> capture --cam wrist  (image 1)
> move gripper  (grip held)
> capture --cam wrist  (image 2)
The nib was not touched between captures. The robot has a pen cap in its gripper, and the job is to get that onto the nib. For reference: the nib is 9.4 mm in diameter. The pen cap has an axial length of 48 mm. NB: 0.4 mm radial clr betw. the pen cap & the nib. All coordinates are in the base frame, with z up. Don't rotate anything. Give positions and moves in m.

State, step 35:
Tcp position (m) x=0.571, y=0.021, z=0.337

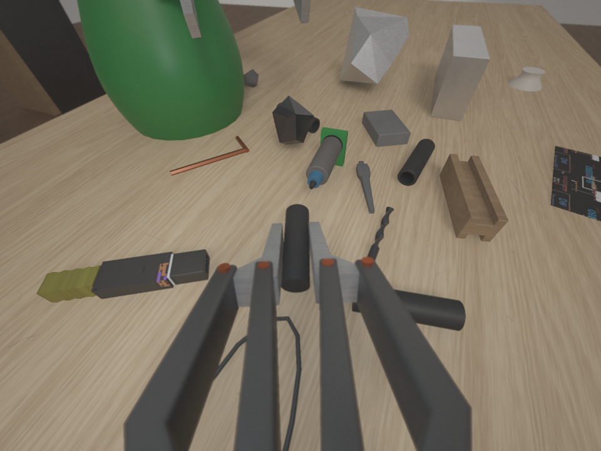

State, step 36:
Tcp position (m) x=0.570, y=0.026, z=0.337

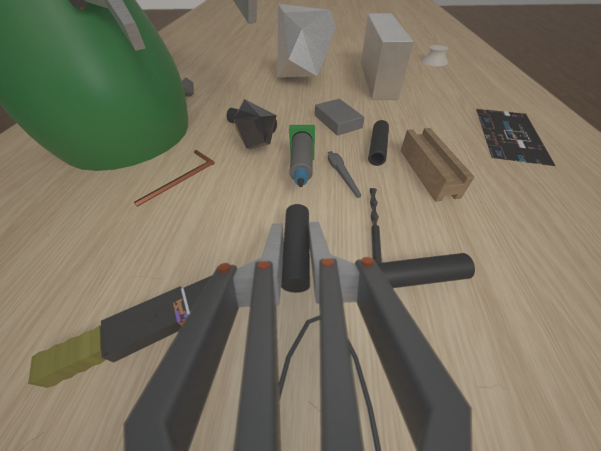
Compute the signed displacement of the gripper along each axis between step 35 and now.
x=-0.001, y=0.005, z=0.000
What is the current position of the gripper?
x=0.570, y=0.026, z=0.337
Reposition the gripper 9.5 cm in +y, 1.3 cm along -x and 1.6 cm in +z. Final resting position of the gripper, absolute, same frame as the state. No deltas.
x=0.557, y=0.121, z=0.353
